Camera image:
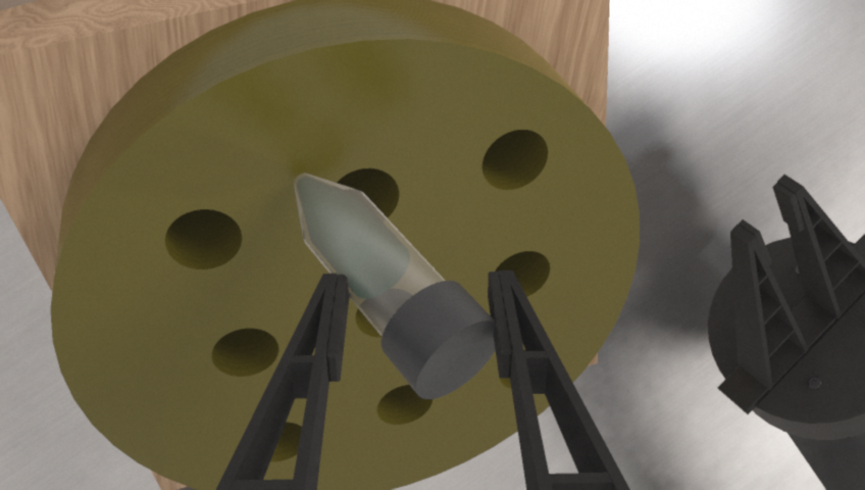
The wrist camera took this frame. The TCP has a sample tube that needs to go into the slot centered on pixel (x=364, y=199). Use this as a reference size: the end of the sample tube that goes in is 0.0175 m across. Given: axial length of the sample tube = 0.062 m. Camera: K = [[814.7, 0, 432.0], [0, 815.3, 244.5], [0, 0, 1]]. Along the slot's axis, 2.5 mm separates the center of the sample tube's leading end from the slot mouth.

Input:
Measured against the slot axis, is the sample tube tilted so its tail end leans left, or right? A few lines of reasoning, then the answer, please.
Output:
Tip at (301, 180)
50 mm back along its center line: (424, 320)
If it were straight, that would be at (342, 320)
The difference has a component of 77.4 px right
At about 5.07 px/mm, that's 77.4 / 5.07 = 15.3 mm
Its tail end leans asin(15.3 / 50) = 18° that way, so its tip points left
Answer: Right
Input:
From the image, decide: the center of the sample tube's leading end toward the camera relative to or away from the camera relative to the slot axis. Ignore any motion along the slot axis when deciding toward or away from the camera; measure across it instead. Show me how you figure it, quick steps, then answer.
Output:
Tip at (301, 180), slot at (364, 199)
Gap along the axis ≈ 2.5 mm
Pushed straight in, it lands at (300, 175)
Its miss has a component of 42.8 px toward the camera
Scale that way ≈ 3.38 px/mm
Offset = 42.8 / 3.38 = 12.7 mm
Answer: Toward
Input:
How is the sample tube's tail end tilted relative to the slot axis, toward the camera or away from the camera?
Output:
Away
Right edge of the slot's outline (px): (398, 187)
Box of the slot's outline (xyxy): [328, 168, 399, 228]
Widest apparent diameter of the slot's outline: 72 px
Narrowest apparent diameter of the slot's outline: 58 px
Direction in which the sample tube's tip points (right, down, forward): [-0.59, -0.61, 0.53]
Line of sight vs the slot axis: 36°
